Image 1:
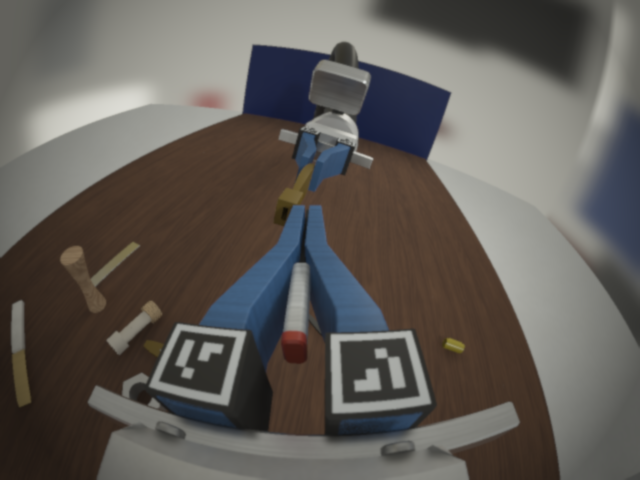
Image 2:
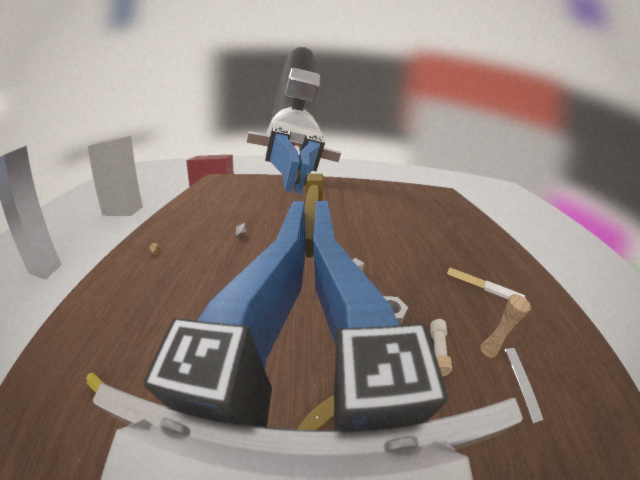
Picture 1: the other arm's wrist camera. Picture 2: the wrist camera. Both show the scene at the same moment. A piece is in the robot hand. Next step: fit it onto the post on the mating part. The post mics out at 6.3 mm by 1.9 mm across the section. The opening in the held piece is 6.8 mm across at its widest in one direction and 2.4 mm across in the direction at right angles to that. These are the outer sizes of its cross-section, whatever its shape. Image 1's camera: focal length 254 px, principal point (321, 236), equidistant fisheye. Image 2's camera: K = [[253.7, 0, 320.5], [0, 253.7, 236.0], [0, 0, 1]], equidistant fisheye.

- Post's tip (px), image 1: (308, 215)
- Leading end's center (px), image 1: (284, 214)
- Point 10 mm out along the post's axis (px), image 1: (309, 206)
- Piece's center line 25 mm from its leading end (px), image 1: (297, 193)
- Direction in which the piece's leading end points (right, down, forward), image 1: [-0.15, 0.52, -0.84]
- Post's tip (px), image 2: (298, 179)
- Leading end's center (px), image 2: (315, 183)
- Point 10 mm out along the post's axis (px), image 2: (298, 186)
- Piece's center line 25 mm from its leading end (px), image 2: (313, 199)
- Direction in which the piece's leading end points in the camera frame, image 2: [0.01, -0.53, 0.85]
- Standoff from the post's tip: 1 mm
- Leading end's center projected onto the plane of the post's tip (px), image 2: (315, 182)
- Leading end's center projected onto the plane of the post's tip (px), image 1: (284, 215)
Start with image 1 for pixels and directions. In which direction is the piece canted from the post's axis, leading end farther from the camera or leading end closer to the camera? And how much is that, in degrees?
3° farther
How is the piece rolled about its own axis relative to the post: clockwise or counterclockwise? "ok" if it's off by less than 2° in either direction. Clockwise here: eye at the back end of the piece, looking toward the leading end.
Counterclockwise
